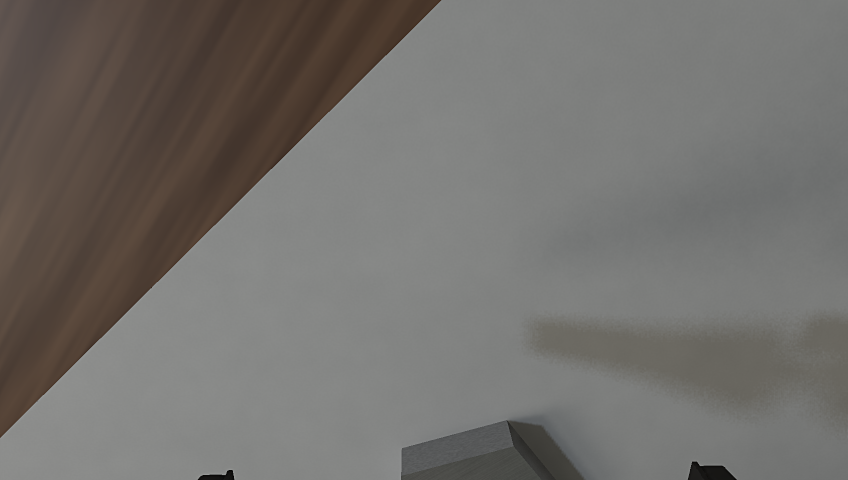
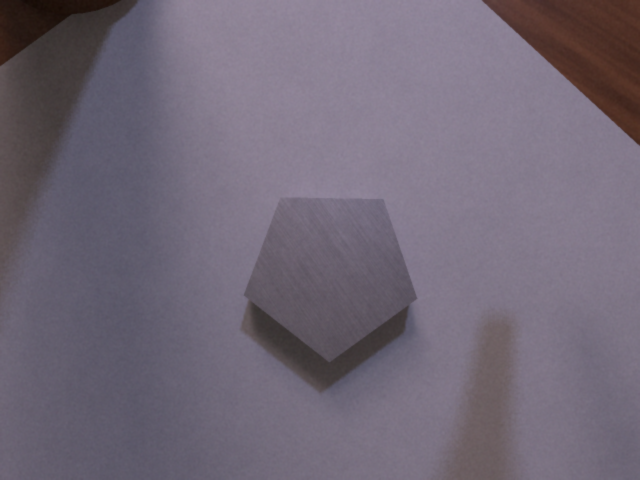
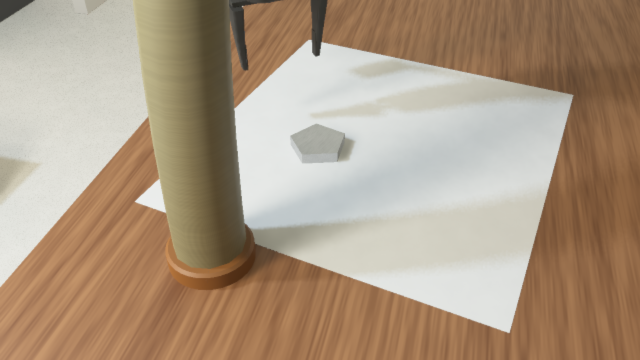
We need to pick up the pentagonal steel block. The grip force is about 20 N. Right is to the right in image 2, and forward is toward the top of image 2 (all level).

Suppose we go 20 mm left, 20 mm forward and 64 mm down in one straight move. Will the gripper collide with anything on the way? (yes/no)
no
